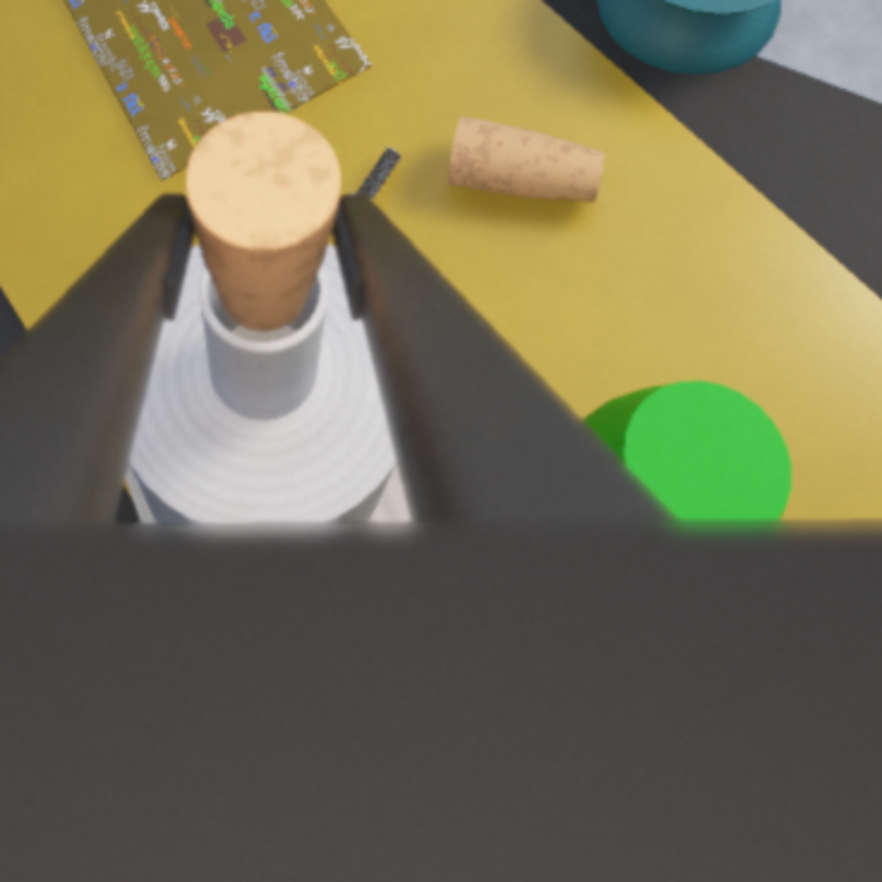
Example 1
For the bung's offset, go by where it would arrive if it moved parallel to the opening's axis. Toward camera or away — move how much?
4.0 mm away from the camera.
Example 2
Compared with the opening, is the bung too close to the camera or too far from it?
Too close
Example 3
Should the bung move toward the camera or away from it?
away
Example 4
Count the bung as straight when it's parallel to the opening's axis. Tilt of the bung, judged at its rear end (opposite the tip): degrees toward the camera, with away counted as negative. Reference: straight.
2°
